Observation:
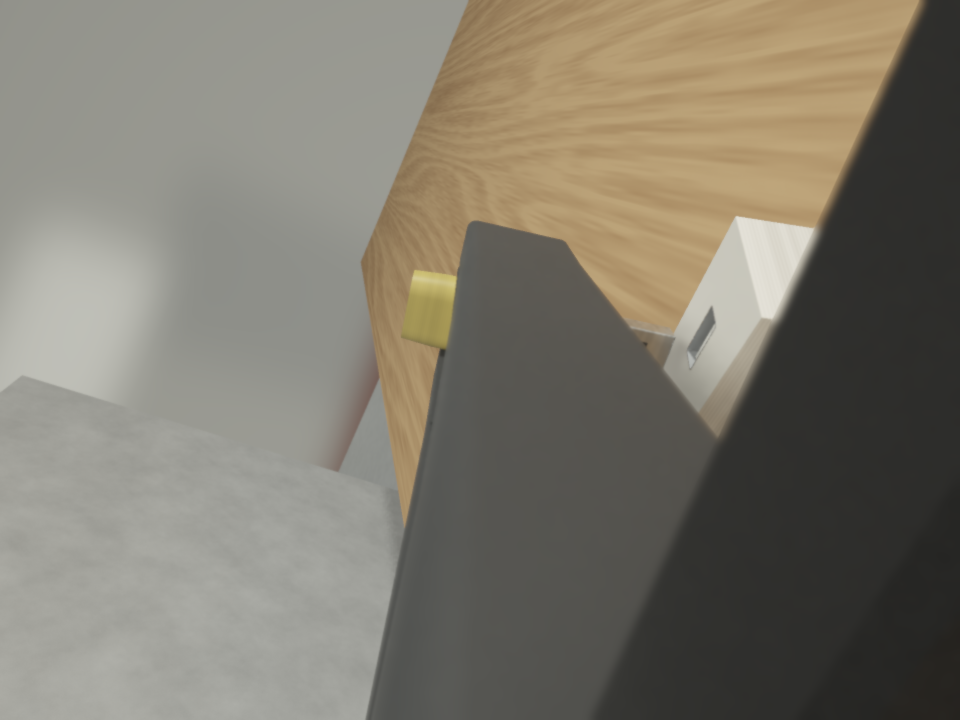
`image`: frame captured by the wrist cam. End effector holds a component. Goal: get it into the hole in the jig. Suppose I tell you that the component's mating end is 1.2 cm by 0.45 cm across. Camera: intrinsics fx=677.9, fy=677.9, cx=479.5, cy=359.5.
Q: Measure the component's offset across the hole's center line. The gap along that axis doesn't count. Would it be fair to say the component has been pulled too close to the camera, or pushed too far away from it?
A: pushed
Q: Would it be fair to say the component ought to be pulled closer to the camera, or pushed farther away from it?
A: pulled
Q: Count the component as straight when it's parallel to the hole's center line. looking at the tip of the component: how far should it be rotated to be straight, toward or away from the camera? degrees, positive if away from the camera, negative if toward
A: -2°
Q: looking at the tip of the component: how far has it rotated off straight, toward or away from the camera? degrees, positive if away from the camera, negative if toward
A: +2°
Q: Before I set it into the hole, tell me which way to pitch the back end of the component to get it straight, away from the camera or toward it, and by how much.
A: Away from the camera by 2°
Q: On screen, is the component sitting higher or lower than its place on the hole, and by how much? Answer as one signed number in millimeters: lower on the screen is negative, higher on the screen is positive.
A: -5.0 mm
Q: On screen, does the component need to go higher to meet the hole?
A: Yes
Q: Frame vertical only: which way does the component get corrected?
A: Toward the top
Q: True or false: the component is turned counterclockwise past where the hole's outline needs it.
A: True
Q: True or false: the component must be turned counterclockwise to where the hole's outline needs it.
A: False
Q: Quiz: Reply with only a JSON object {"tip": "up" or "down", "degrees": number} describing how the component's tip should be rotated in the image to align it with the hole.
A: {"tip": "up", "degrees": 4}
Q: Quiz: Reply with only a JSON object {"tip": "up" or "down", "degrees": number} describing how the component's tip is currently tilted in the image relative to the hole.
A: {"tip": "down", "degrees": 4}
